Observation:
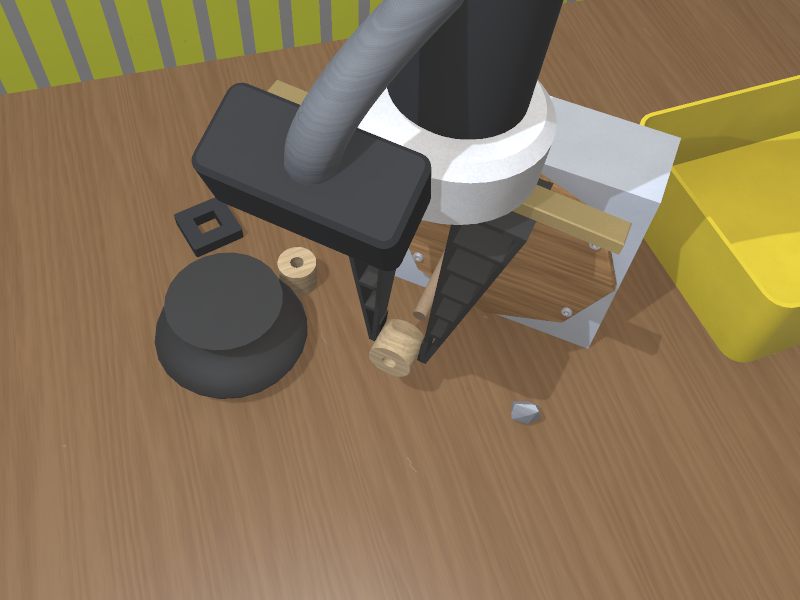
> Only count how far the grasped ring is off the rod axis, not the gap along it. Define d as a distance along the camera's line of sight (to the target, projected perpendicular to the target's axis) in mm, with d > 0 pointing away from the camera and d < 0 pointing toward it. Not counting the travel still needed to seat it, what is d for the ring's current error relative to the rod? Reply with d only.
3
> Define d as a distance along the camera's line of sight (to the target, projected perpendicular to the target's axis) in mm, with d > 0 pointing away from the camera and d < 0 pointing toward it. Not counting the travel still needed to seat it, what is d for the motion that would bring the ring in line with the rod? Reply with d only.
-3
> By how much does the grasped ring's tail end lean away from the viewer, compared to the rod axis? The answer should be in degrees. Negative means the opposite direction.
-2
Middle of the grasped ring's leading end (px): [404, 333]
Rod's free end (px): [419, 315]
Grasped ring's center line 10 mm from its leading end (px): [396, 349]
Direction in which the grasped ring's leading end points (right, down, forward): [0.40, -0.73, 0.56]
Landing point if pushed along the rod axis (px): [413, 316]
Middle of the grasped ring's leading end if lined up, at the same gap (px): [410, 332]
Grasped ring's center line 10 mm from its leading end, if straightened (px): [396, 350]
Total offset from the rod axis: 4 mm
